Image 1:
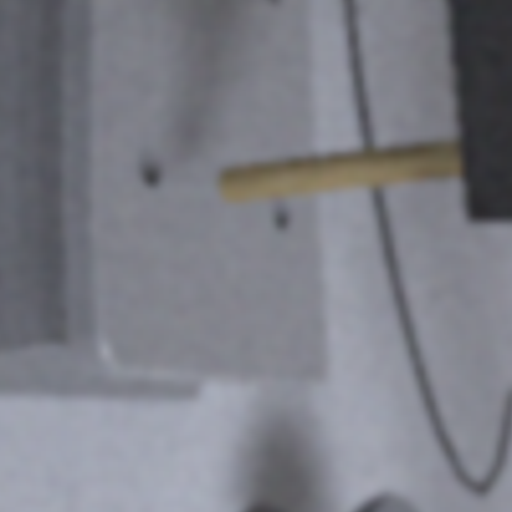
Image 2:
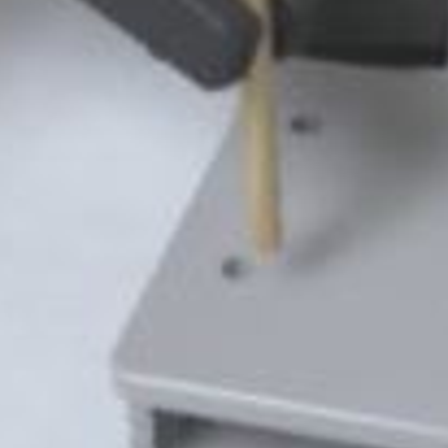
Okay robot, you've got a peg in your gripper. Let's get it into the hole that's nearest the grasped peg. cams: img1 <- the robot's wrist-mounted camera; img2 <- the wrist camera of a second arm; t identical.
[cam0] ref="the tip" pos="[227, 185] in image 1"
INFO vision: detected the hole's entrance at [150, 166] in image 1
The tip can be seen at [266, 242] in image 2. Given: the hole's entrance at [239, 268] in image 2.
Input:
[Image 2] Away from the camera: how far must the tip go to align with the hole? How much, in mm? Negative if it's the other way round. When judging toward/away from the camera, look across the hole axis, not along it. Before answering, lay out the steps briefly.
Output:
Image 2: tip at [266, 242], hole at [239, 268]
Image 1: tip at [227, 185], hole at [150, 166]
Let g be the gap along the axis, d the offset away from image 2's camera, and s the offset to the right in image 2
s ≈ 3.7 mm
In image 2 it looks 3.1 mm out along the axis: 0.77 g + 0.64 d - 0.01 s = 3.1
In image 1 it looks 3.9 mm across the axis (down is positive): -1.0 d - 0.01 s = 3.9
Solving: g = 7.3 mm, d = -3.9 mm
Answer: 3.9
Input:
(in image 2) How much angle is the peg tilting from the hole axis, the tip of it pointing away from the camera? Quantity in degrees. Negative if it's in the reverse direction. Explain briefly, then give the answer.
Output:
If it were straight, the peg would be seen about 51° from end-on
It's seen about 48° from end-on
Its back end leans 51 - 48 = 3° nearer to the camera, so its tip points further from the camera
Answer: 3
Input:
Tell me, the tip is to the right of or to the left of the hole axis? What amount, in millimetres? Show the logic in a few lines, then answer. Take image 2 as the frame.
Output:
Tip at [266, 242], hole at [239, 268]
Gap along the axis ≈ 7.3 mm
Pushed straight in, it lands at [267, 286]
Its miss has a component of 28.1 px to the right
Scale that way ≈ 7.68 px/mm
Offset = 28.1 / 7.68 = 3.7 mm
Answer: right, 3.7 mm
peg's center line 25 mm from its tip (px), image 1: [437, 160]
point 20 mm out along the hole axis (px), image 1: [311, 134]
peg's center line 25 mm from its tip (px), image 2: [256, 87]
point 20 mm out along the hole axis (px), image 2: [234, 145]
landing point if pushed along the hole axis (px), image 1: [172, 195]
